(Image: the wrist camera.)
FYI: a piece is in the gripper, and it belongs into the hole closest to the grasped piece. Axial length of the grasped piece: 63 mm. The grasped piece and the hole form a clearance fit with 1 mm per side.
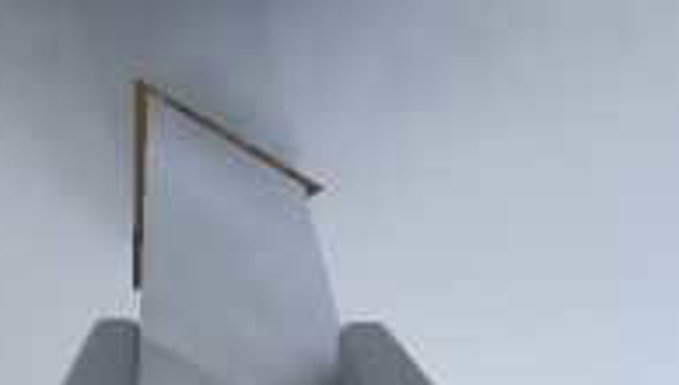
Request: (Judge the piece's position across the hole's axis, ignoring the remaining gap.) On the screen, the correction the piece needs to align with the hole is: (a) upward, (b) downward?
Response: (b) downward
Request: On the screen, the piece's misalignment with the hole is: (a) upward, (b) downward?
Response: (a) upward
